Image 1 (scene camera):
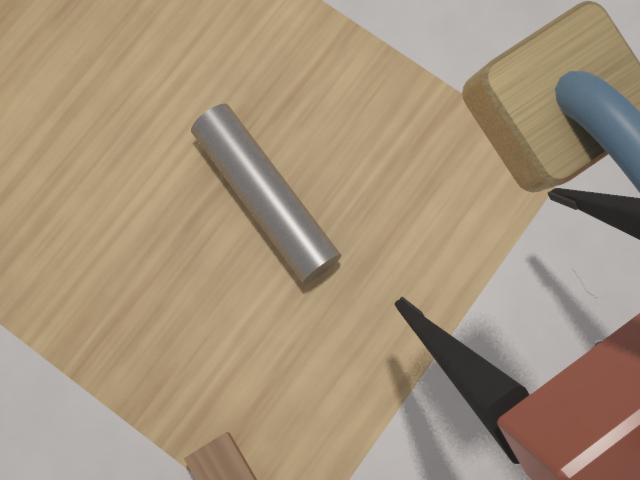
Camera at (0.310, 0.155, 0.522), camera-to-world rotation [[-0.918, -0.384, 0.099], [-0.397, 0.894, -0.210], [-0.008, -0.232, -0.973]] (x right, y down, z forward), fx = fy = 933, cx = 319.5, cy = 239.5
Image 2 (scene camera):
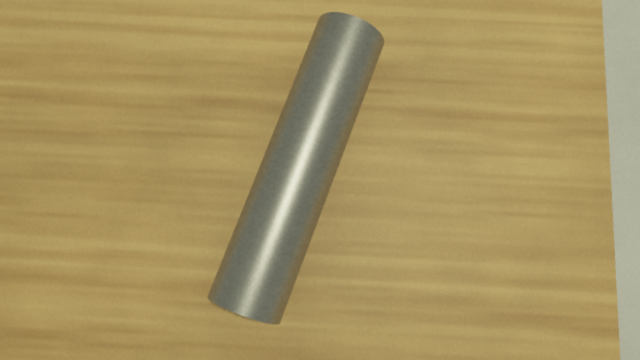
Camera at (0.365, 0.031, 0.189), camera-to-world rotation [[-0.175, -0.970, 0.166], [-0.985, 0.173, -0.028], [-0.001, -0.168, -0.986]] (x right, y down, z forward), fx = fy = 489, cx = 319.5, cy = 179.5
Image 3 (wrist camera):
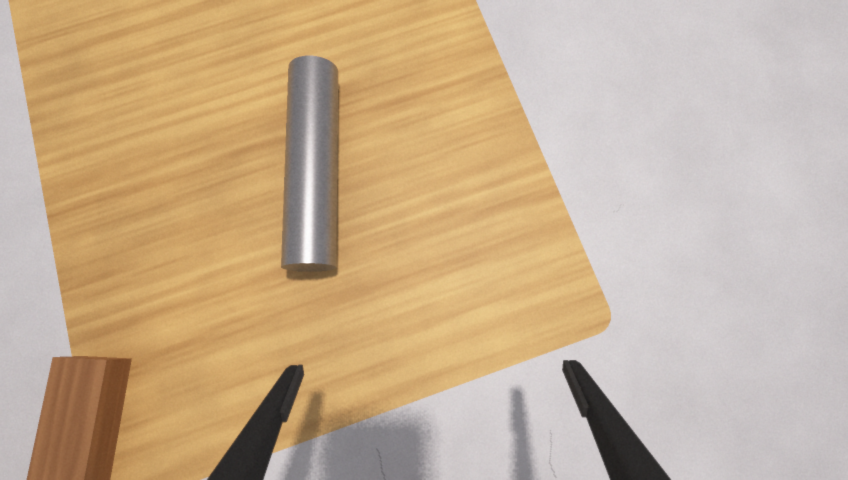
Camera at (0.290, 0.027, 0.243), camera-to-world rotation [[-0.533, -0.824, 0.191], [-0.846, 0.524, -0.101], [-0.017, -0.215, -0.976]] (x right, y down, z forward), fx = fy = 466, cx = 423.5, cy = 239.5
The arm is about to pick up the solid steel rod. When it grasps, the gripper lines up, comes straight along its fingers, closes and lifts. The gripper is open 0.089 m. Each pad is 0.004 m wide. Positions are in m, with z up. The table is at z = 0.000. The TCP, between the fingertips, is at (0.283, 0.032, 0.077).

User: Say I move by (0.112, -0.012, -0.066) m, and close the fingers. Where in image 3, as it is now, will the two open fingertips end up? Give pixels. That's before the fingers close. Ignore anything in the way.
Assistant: (255, 164) and (422, 161)

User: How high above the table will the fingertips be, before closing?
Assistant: 0.011 m

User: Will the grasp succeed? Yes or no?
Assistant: Yes
